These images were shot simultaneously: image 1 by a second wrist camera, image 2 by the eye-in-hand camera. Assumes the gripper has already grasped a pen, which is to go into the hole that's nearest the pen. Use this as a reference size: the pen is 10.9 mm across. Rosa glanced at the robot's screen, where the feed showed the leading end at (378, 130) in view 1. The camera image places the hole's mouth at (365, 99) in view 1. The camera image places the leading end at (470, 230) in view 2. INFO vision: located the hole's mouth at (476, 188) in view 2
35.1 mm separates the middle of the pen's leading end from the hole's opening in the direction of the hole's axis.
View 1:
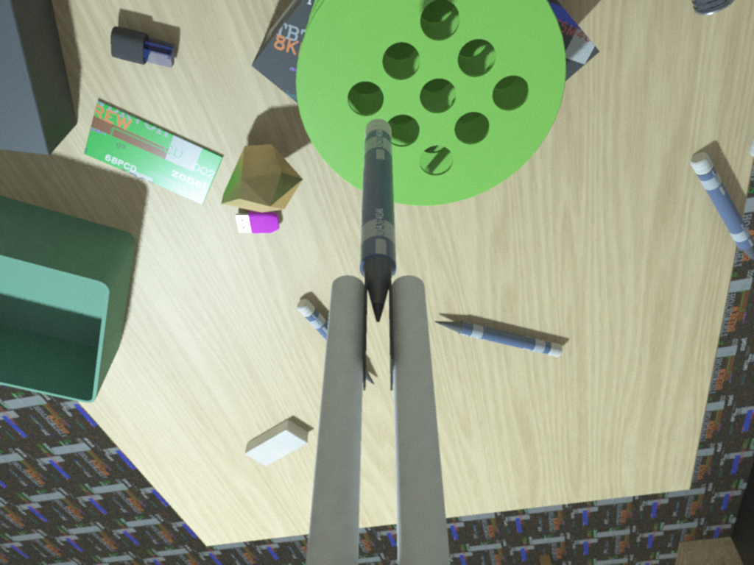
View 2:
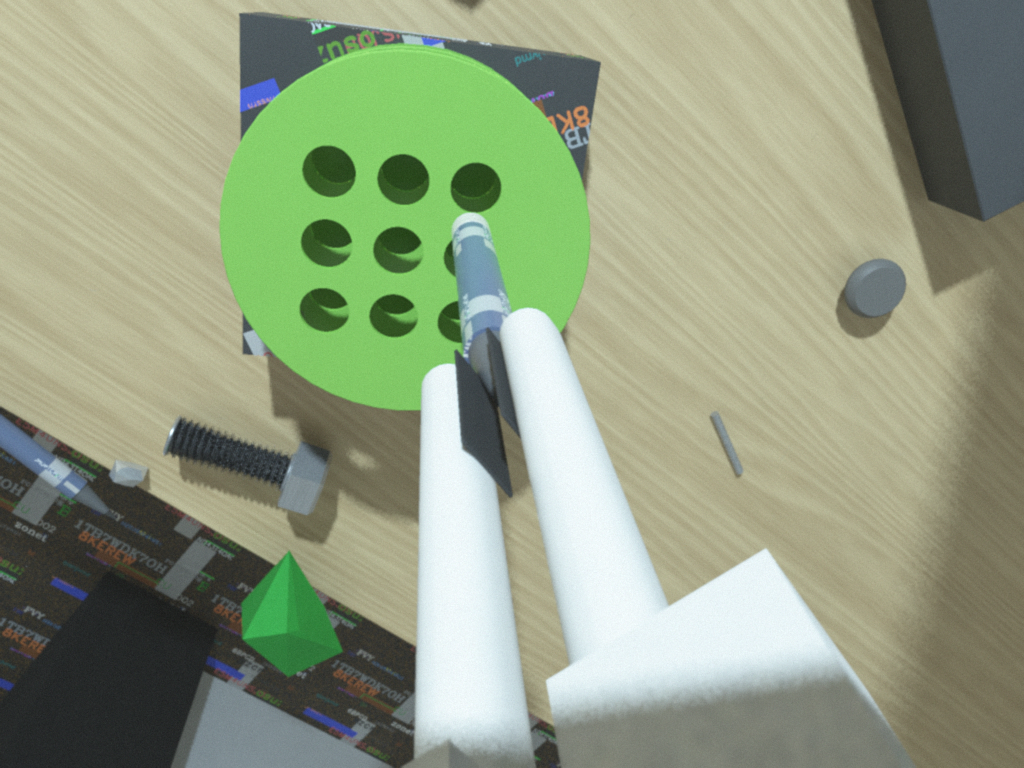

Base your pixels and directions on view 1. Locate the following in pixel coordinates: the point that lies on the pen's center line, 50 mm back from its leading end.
(378, 195)
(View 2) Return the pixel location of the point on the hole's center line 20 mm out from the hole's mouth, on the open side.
(479, 202)
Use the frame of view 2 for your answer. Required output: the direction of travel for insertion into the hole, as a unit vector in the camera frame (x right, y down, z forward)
[-0.09, -0.42, 0.90]
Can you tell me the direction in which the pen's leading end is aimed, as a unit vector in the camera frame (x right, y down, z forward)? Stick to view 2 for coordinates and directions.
[-0.09, -0.42, 0.90]
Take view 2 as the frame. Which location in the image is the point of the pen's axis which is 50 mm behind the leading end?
(480, 285)
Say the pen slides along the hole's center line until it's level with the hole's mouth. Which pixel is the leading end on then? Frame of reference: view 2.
(465, 203)
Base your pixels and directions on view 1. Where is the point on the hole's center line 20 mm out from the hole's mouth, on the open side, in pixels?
(364, 118)
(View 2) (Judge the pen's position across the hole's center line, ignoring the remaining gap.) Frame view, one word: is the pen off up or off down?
down
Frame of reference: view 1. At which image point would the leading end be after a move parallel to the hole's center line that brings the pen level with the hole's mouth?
(378, 95)
